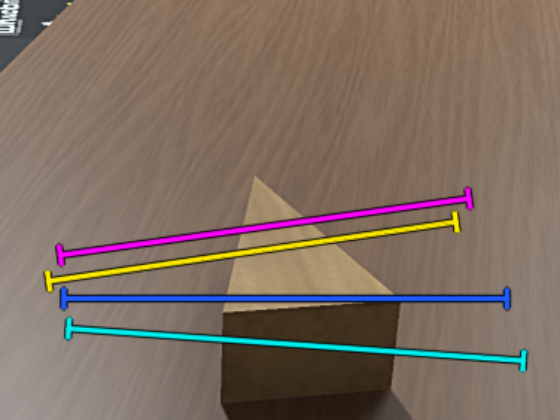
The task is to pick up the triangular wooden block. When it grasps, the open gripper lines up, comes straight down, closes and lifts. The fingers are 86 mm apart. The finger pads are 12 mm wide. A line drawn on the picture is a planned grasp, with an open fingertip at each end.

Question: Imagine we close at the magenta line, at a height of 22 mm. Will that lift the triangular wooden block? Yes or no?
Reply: No
